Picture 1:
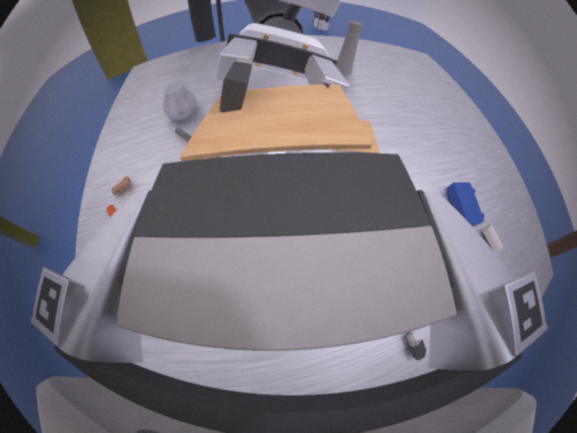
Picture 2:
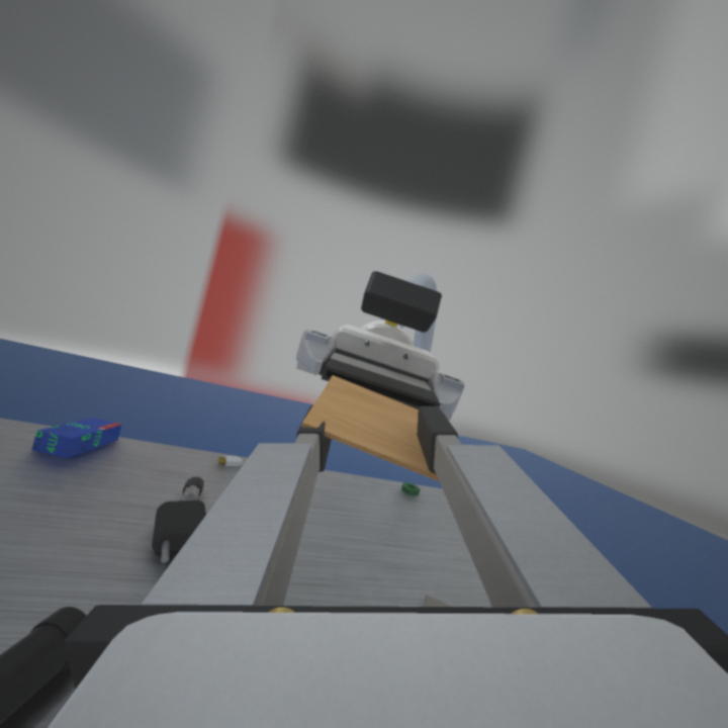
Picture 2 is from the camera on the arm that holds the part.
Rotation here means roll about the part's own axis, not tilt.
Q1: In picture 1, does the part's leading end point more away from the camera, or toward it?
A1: Toward
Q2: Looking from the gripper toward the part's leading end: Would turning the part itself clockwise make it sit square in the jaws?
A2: No
